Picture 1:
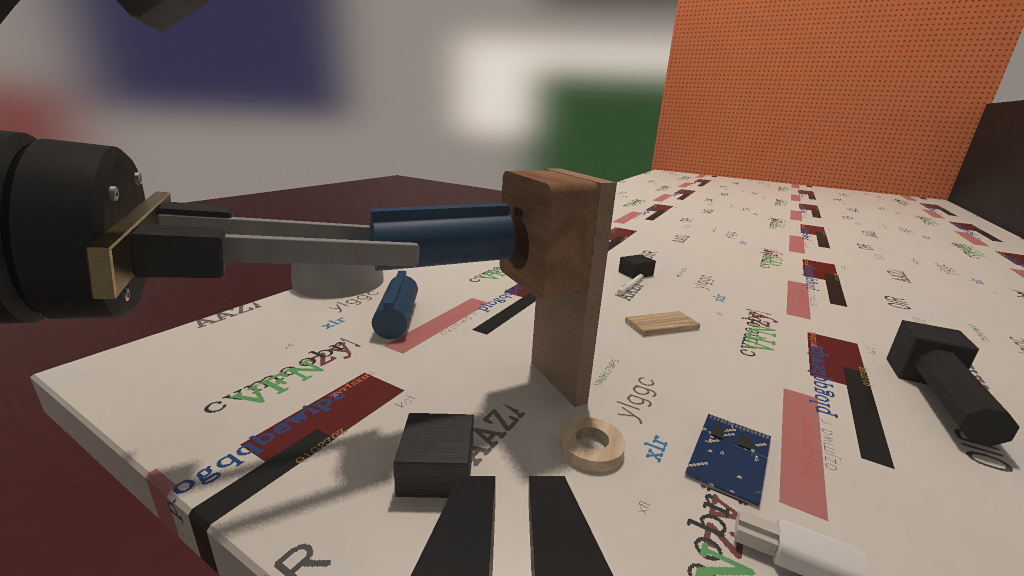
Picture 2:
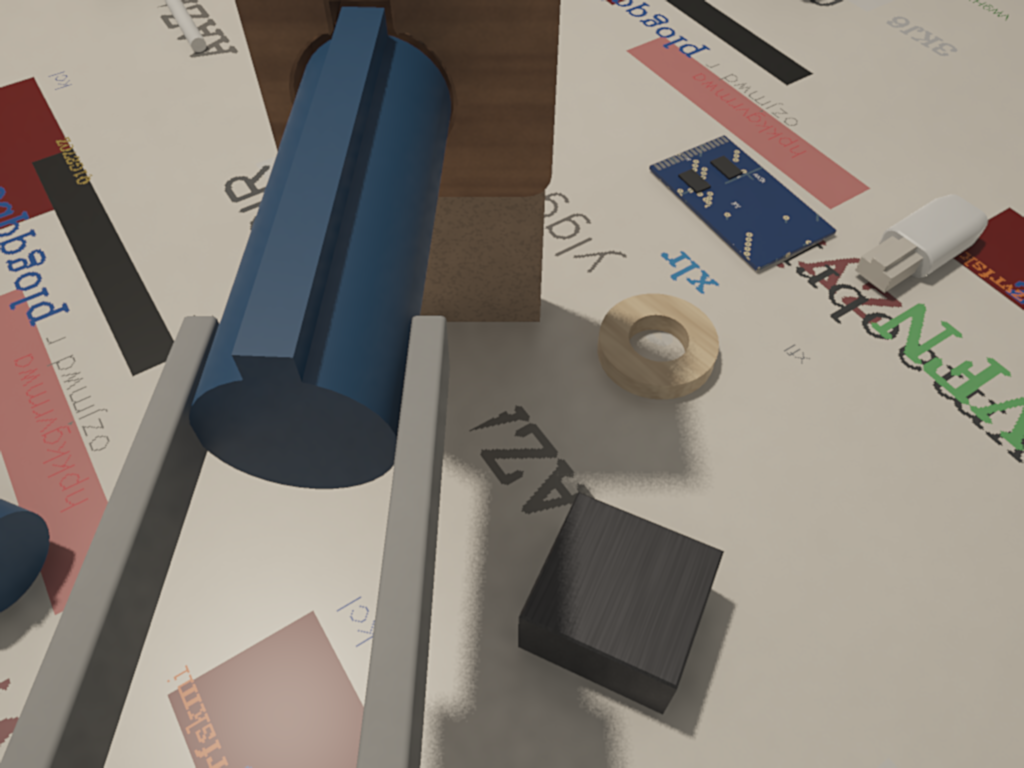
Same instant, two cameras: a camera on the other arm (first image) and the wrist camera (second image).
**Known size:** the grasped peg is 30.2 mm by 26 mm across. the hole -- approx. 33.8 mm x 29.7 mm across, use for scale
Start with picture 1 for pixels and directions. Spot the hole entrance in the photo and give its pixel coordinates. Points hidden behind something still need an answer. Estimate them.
(515, 242)
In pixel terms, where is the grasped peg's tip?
(505, 235)
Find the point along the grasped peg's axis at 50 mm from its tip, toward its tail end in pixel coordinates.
(415, 241)
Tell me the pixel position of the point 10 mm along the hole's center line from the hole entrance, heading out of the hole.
(499, 243)
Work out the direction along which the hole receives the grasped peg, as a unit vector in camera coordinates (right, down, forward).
[0.90, -0.12, 0.43]
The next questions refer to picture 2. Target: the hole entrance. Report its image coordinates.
(374, 100)
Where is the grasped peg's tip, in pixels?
(377, 100)
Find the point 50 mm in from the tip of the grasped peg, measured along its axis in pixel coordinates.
(325, 316)
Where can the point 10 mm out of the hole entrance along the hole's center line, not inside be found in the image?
(368, 134)
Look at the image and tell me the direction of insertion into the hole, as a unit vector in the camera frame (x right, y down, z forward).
[0.00, -0.81, 0.59]
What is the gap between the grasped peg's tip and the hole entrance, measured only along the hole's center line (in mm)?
7 mm
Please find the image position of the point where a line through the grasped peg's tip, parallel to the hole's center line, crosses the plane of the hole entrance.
(381, 75)
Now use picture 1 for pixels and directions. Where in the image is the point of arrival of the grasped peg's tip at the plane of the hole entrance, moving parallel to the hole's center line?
(517, 234)
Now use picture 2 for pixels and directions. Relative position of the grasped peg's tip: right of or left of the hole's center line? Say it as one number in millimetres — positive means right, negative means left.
1
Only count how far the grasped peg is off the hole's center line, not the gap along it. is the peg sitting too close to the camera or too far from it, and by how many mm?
too close to the camera, 6 mm
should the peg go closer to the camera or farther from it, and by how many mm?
farther from the camera, 6 mm
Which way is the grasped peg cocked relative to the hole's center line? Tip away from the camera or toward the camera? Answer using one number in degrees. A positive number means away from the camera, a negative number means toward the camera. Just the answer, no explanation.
-1
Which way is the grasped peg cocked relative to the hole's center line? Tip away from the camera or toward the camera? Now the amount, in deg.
toward, 1°
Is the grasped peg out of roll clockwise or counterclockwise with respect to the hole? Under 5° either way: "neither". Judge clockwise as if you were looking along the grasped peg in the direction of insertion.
neither
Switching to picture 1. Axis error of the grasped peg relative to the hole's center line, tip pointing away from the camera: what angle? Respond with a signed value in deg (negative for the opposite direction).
-3
